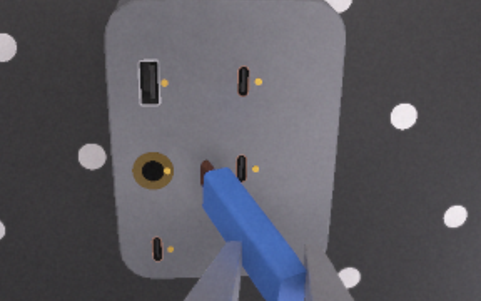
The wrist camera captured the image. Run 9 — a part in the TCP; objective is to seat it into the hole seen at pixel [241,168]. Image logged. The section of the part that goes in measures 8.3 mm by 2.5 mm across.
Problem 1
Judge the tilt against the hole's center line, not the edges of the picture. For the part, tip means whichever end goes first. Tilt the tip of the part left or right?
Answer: Right
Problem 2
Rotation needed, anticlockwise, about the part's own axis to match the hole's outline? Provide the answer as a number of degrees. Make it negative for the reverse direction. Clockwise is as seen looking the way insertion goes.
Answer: 0
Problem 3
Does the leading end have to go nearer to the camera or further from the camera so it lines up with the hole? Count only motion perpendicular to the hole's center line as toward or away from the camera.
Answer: further
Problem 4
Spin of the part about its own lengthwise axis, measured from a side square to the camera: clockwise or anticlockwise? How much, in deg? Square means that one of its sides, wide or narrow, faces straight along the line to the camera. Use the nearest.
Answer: clockwise, 30°
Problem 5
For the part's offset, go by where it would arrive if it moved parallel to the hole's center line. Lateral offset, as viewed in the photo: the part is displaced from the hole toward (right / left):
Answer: Left
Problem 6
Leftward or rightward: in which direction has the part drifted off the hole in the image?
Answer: Leftward
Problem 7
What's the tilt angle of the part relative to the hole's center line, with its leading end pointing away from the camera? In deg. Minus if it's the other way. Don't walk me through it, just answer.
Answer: -15
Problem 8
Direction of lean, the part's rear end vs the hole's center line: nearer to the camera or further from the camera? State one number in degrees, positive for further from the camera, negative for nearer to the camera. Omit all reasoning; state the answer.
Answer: 15
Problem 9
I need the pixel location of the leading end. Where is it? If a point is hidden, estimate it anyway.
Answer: (204, 172)
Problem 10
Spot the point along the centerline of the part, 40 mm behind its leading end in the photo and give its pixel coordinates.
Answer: (278, 274)
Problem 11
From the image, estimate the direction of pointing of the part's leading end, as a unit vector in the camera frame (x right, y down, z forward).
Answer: [-0.46, -0.65, 0.60]
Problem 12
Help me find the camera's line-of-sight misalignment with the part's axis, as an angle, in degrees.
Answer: 43°
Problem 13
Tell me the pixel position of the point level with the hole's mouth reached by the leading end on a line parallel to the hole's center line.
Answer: (202, 144)
